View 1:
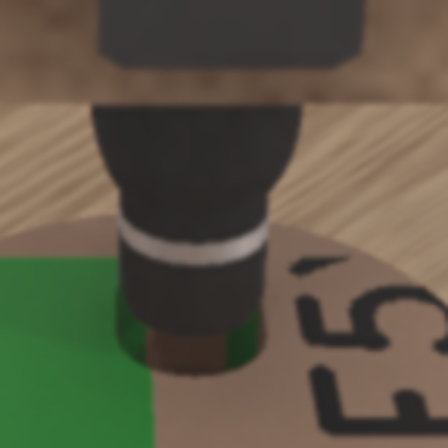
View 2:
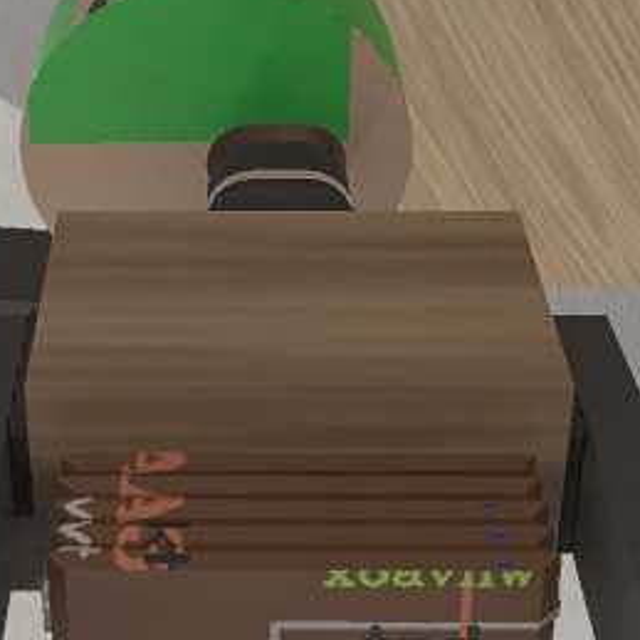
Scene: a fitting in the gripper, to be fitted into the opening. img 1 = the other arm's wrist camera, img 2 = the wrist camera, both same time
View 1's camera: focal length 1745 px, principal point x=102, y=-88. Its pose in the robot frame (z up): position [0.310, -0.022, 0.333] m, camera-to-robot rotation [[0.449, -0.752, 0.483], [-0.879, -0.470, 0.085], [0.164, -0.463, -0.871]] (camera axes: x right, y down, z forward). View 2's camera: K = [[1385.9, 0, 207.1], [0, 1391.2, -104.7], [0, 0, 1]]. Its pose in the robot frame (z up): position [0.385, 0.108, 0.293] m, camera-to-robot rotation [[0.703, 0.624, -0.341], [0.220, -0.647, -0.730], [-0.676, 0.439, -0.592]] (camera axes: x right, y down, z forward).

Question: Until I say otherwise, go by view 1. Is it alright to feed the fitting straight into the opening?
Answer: Yes. It's lined up and straight, so push it straight in.
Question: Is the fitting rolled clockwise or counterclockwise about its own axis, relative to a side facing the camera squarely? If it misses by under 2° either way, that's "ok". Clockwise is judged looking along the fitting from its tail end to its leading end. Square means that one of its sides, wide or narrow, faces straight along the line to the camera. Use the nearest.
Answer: counterclockwise
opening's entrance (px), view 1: x=189, y=313
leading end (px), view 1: x=190, y=283
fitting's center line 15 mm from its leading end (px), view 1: x=193, y=104
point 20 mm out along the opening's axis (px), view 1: x=194, y=75
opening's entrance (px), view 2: x=276, y=164
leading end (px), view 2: x=277, y=177
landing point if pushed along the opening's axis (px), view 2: x=276, y=164
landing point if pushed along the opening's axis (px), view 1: x=189, y=313
